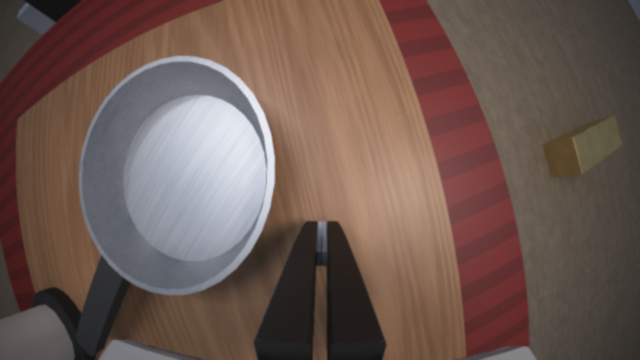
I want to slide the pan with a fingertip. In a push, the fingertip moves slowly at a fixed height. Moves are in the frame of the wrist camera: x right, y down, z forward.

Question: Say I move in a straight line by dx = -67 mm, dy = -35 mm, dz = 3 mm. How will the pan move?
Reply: It slides, and turns counterclockwise by about 15° (seen from above).

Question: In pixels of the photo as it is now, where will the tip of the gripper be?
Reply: [213, 168]

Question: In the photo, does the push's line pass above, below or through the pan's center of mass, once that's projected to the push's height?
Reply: Above it

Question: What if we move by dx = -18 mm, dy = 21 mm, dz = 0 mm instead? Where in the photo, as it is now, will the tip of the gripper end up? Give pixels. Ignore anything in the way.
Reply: [291, 261]
